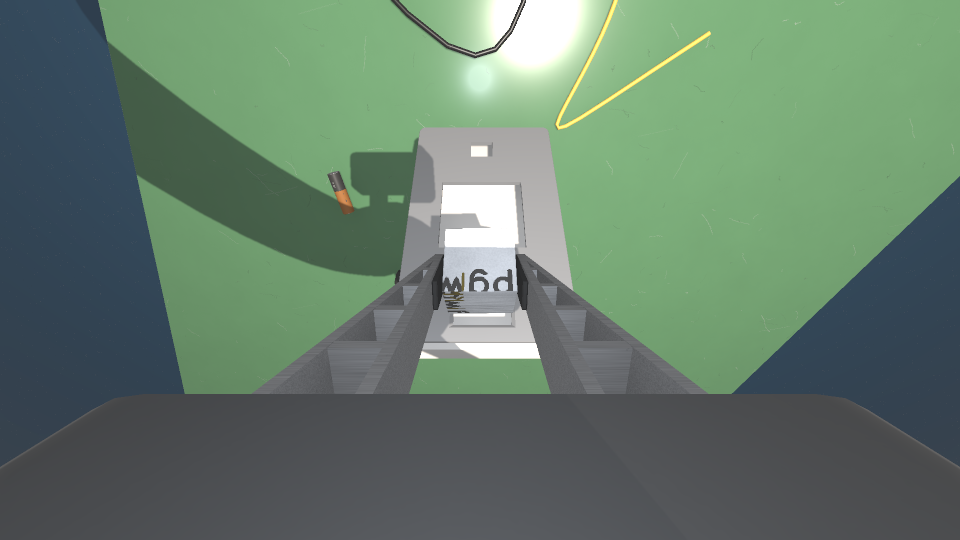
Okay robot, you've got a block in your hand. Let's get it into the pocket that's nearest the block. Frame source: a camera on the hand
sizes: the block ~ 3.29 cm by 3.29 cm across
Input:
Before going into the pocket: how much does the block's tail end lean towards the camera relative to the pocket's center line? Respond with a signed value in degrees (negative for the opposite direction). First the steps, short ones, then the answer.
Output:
Leading end at (480, 283)
20 mm back along its center line: (479, 266)
If it were straight, that would be at (480, 265)
The difference has a component of 1.3 px closer to the camera
At about 1.8 px/mm, that's 1.3 / 1.8 = 0.7 mm
Its tail end leans asin(0.7 / 20) = 2° that way, so its leading end points farther from the camera
Answer: 2

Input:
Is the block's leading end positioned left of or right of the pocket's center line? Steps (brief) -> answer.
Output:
Leading end at (480, 283), pocket at (482, 296)
Gap along the axis ≈ 27.3 mm
Pushed straight in, it lands at (480, 304)
Its miss has a component of 1.8 px left
Scale that way ≈ 1.64 px/mm
Offset = 1.8 / 1.64 = 1.1 mm
Answer: Left

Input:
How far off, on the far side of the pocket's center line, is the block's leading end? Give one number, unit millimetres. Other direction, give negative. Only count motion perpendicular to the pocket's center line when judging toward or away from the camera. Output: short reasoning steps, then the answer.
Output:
Leading end at (480, 283), pocket at (482, 296)
Gap along the axis ≈ 27.3 mm
Pushed straight in, it lands at (480, 304)
Its miss has a component of 7.4 px closer to the camera
Scale that way ≈ 1.5 px/mm
Offset = 7.4 / 1.5 = 4.9 mm
Answer: -4.9
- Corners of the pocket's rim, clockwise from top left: (454, 272), (509, 272), (512, 324), (452, 324)
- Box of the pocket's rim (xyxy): [452, 272, 512, 324]
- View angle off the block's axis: 25°
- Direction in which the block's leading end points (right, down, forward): [0.02, 0.46, 0.89]
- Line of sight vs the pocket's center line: 25°
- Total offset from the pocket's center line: 5.1 mm
